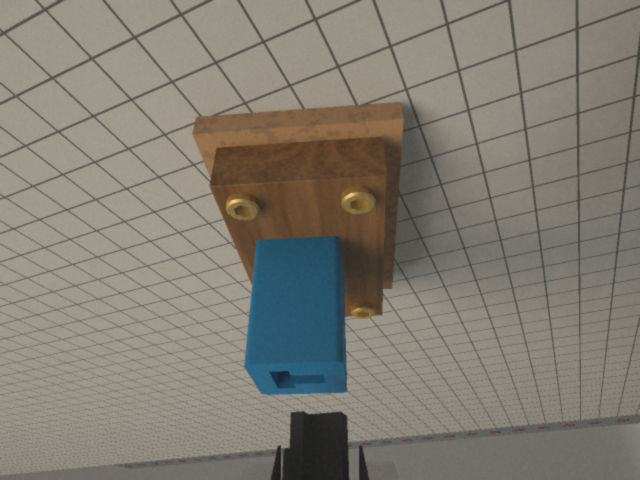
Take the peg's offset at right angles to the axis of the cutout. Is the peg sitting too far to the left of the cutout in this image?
No

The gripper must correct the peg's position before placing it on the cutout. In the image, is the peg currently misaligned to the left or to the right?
To the right
